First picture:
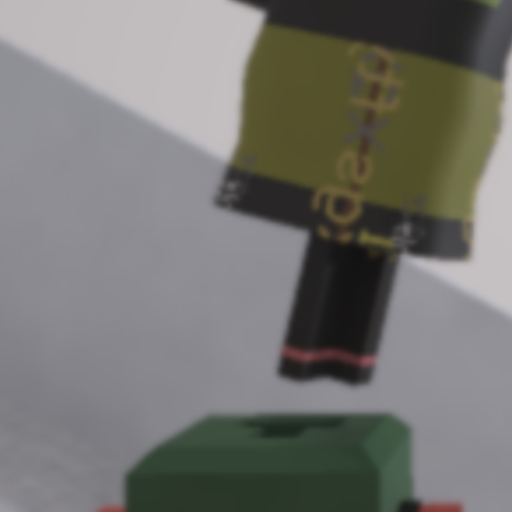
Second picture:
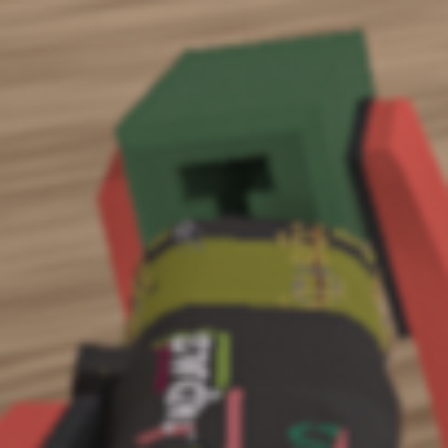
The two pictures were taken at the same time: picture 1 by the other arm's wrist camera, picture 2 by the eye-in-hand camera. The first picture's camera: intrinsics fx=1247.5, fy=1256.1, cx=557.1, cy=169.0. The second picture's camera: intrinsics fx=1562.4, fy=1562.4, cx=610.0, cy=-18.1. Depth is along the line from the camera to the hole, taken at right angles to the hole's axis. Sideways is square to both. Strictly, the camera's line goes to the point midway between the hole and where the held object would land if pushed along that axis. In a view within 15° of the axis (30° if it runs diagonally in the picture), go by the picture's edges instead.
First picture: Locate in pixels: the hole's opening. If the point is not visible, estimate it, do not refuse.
(284, 427)
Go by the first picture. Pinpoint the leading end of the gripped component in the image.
(310, 376)
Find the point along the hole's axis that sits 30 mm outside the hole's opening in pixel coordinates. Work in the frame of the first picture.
(281, 120)
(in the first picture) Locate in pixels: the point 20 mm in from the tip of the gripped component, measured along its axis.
(358, 170)
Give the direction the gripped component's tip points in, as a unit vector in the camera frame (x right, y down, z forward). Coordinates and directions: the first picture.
[-0.23, 0.97, -0.01]
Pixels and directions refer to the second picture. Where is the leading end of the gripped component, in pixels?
(256, 254)
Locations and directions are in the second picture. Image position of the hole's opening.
(231, 203)
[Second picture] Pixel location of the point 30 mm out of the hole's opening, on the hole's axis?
(143, 339)
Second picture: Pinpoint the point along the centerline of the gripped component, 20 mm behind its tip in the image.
(255, 341)
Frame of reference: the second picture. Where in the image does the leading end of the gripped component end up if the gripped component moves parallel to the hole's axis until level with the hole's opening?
(268, 232)
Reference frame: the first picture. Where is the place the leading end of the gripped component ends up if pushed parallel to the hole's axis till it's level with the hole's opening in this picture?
(311, 434)
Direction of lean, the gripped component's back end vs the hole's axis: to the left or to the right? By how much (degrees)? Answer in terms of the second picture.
11 degrees right
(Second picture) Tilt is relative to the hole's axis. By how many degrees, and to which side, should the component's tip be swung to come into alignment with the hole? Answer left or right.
11 degrees, right
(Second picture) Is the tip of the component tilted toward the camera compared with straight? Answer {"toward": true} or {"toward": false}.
{"toward": false}
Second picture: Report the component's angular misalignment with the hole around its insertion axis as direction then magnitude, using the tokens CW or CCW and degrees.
CW 17
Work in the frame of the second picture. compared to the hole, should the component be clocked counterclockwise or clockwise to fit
counterclockwise
